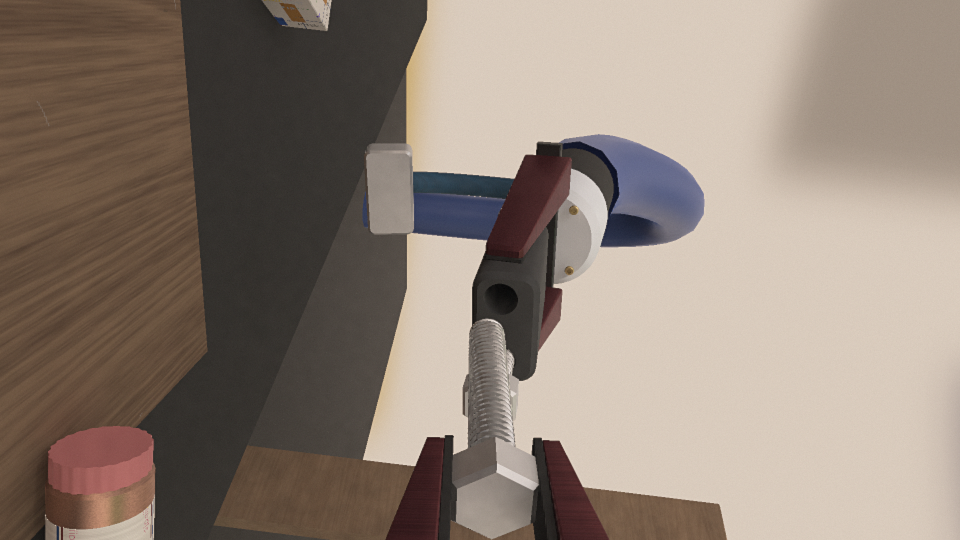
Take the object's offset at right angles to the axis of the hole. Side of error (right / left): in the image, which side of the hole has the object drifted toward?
Left
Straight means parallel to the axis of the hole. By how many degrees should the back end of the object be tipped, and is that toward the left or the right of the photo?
9°, toward the left.
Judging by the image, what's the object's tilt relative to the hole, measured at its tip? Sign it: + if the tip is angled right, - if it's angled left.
-9°
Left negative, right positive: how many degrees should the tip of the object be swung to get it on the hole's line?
9°
